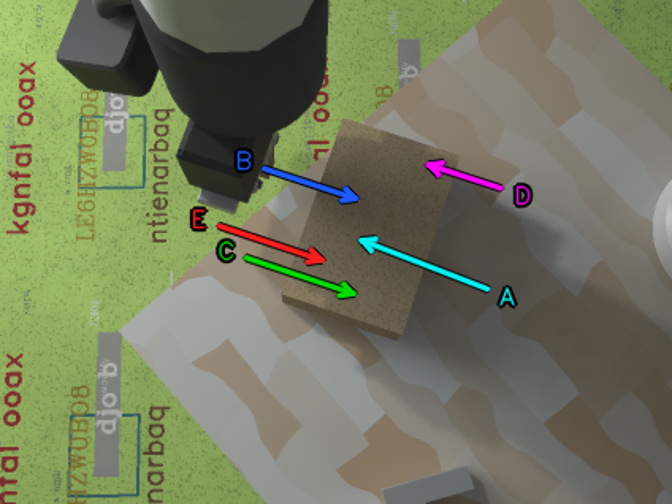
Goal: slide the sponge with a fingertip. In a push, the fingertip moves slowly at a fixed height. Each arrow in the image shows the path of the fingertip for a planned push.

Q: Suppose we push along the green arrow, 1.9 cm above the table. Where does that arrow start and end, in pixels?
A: From [246, 257] to [353, 293]

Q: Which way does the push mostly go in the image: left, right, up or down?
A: right

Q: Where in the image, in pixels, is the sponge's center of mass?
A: [370, 230]

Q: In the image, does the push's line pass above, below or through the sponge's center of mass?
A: Below it

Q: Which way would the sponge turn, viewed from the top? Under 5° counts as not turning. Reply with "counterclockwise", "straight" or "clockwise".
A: counterclockwise
